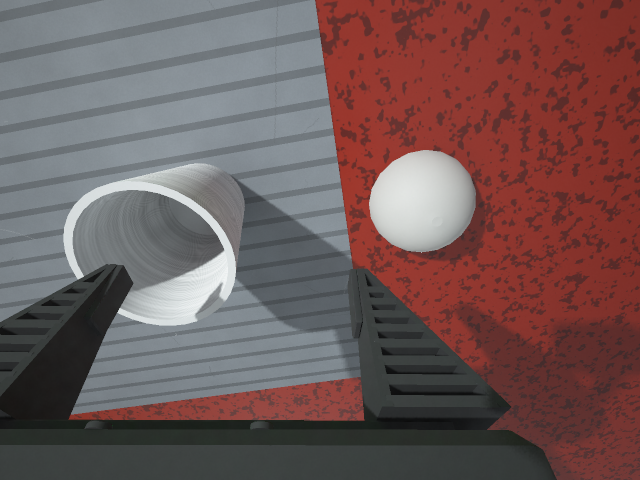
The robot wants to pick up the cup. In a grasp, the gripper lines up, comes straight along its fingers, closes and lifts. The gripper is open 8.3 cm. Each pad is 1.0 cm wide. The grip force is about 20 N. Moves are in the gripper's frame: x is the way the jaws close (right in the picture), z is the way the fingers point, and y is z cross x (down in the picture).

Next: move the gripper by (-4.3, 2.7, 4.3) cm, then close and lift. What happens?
It's held firmly, and lifts cleanly.
